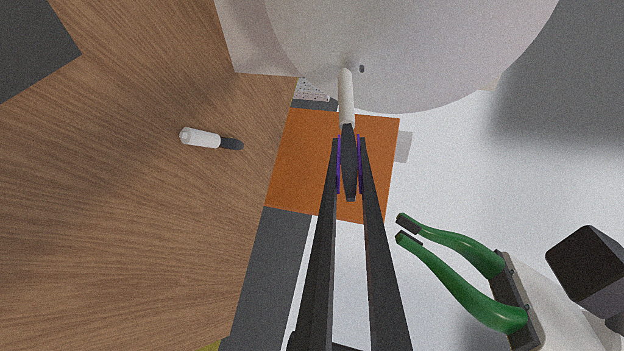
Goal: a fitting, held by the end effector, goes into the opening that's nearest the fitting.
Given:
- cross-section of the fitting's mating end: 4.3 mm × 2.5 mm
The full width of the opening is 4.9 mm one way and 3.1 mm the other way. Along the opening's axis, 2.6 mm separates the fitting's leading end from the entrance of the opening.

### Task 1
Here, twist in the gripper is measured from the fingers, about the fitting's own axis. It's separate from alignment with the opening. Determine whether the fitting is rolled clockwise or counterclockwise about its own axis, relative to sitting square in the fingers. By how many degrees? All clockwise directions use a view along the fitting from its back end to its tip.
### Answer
Unclear from this view: somewhere between 12° clockwise and 23° counterclockwise. A closer look or another angle would help.
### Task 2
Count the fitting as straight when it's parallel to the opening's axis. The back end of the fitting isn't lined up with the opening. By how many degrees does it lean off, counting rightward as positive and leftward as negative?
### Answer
+18°
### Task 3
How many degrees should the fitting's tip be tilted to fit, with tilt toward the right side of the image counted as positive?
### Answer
18°
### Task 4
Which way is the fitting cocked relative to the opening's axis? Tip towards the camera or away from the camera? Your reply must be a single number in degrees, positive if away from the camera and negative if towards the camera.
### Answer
-12
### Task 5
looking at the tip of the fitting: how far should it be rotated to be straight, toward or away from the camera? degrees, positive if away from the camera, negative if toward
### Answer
+12°
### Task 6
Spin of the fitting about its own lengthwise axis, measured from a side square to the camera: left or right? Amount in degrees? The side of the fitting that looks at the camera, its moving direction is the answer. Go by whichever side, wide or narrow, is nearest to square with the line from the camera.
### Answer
Hard to tell from this view: somewhere between 13° left and 22° right. I'd look again from closer, or from another side.
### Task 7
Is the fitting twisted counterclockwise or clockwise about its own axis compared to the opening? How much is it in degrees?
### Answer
Unclear from this view: somewhere between 21° clockwise and 15° counterclockwise. I'd look again from closer, or from another side.
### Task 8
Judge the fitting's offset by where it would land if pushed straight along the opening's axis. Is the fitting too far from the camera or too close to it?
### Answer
Too far from the camera, by 3.2 mm.
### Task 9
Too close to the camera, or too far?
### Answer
Too far.
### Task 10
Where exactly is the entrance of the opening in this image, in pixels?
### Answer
(361,68)
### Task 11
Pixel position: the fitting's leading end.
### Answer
(344,70)
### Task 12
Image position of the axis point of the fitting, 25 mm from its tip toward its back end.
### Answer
(346,103)
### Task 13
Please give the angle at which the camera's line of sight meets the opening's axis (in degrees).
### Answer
30
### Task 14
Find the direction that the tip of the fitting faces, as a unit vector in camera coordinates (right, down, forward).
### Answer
[0.01, -0.90, 0.44]
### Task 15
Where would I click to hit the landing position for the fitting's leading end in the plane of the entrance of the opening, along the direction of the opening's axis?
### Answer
(345,68)
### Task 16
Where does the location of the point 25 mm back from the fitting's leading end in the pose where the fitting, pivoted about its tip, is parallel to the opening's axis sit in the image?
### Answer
(335,93)
